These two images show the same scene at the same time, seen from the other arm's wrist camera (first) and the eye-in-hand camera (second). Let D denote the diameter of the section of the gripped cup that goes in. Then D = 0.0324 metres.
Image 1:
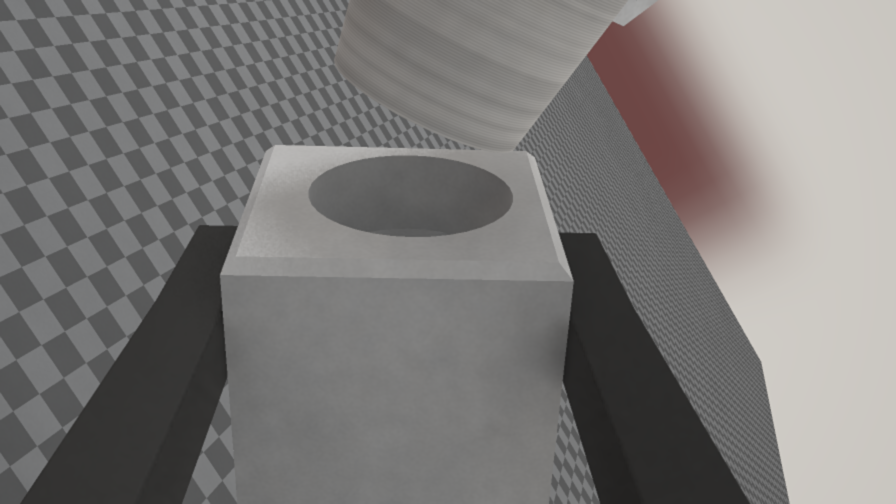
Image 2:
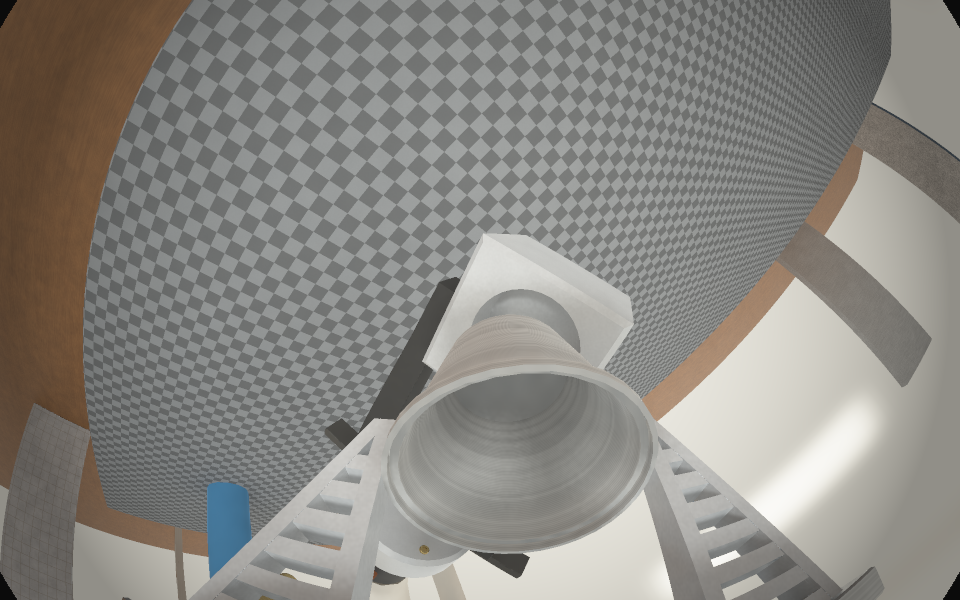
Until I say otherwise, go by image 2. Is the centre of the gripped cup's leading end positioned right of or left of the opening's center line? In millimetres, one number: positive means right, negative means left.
1.3

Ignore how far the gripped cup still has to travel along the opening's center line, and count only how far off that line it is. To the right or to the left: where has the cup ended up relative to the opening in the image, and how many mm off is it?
To the right, 1.3 mm

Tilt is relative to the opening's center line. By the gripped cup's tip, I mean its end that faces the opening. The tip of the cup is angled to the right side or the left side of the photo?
It is angled to the left side.
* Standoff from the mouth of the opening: 16.4 mm
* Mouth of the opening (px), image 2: (522, 346)
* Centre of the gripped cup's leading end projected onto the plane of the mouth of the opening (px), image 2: (526, 353)
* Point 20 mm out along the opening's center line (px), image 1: (413, 78)
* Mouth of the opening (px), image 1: (411, 192)
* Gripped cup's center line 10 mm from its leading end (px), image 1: (453, 46)
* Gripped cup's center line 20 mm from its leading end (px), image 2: (515, 421)

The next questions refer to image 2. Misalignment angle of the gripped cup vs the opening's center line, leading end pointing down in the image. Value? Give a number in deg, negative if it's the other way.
-7.8

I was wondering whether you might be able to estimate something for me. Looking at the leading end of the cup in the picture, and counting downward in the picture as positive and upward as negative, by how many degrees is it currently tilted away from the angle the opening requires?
-7.8°
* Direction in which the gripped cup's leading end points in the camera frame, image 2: [0.01, -0.31, 0.95]
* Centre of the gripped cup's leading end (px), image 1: (426, 102)
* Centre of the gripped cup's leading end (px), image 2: (508, 373)
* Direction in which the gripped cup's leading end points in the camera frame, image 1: [-0.44, 0.83, 0.34]
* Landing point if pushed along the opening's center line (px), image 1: (423, 195)

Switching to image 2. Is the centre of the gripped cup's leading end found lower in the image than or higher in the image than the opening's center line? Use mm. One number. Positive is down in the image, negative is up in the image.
2.0

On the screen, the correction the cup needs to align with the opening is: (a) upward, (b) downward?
(a) upward
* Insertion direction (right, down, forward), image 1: [-0.04, 0.89, 0.45]
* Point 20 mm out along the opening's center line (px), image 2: (499, 370)

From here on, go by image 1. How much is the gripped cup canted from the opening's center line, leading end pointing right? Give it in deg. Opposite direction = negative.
-23.9

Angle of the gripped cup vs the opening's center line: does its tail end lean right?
Yes

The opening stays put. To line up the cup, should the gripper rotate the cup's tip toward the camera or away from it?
Rotate the tip 4.2° away from the camera.

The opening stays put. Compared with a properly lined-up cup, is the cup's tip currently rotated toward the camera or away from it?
The tip is rotated 4.2° toward the camera.
